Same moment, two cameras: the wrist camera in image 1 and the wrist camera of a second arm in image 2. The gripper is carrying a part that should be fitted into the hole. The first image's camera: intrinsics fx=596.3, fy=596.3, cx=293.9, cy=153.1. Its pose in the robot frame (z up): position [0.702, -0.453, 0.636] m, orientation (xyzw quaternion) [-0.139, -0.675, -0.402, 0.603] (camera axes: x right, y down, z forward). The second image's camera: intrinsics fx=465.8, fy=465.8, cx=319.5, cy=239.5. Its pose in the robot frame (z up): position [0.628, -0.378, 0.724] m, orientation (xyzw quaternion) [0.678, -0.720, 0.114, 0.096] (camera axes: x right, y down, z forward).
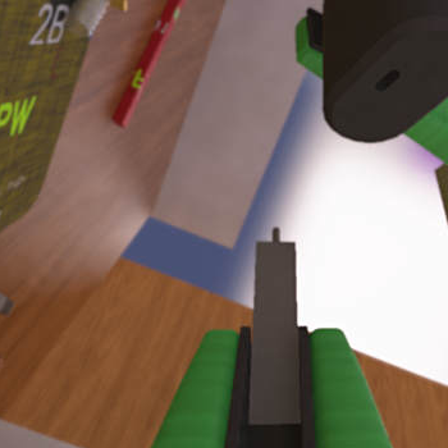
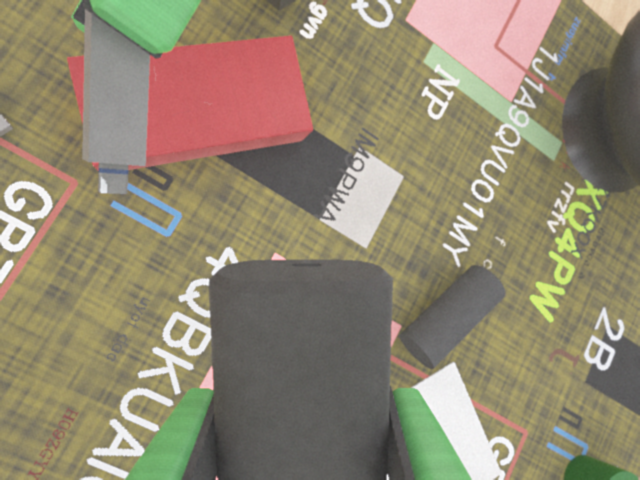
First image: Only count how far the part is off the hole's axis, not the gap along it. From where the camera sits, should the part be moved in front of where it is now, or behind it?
in front

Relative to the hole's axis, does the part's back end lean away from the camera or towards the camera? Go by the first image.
towards

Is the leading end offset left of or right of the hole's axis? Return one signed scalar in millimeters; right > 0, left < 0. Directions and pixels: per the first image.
-18

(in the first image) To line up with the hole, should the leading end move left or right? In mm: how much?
right, 18 mm

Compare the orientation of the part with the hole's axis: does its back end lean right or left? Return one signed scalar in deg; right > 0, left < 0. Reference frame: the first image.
3

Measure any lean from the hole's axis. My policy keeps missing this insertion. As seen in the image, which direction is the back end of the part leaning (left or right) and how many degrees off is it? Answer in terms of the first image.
Right, 3 degrees

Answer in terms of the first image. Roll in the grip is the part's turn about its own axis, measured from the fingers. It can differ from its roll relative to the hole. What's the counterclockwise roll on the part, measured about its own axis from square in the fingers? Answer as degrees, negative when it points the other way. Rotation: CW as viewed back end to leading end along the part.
-2

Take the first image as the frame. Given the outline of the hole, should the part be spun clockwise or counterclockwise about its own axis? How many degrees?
clockwise, 34°

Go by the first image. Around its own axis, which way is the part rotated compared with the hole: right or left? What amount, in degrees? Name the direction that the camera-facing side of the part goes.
left, 34°
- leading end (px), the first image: (276, 234)
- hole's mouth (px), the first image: (387, 80)
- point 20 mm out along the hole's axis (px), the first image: (397, 178)
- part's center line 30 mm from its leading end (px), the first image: (275, 402)
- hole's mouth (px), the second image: (306, 264)
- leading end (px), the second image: (112, 192)
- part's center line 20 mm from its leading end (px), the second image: (116, 62)
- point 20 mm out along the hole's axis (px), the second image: (306, 141)
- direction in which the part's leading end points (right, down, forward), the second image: [-0.11, 0.98, 0.17]
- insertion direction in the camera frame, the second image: [0.00, 0.98, 0.18]
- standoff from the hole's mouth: 12 mm
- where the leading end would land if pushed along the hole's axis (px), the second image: (118, 265)
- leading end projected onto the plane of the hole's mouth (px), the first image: (279, 182)
